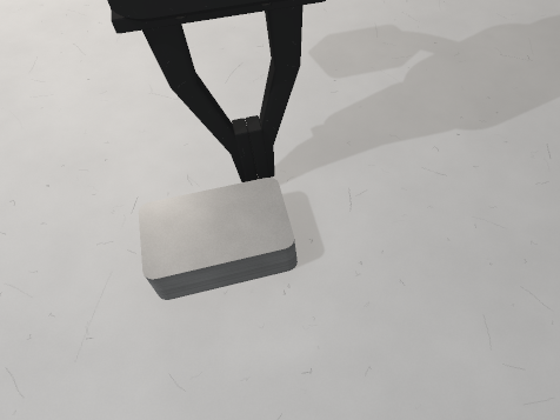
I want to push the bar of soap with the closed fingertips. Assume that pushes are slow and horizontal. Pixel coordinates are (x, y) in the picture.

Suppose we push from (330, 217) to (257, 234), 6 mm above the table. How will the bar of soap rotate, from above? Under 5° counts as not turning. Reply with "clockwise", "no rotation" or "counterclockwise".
no rotation

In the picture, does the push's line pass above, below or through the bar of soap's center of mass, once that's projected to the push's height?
Through it

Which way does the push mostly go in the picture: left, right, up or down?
left
